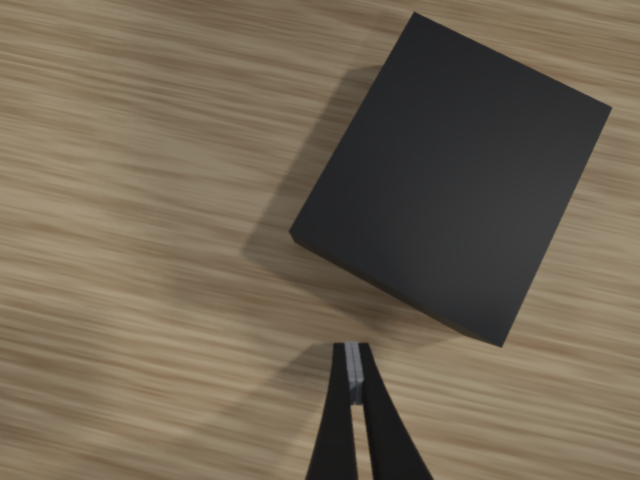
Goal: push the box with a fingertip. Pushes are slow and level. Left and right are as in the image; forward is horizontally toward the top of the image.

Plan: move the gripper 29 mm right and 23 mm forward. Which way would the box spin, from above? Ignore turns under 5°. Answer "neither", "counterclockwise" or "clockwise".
counterclockwise

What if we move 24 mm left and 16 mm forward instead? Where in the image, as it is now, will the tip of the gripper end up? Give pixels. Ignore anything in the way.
(278, 303)

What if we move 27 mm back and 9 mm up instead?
(354, 455)

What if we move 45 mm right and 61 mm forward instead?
(477, 170)
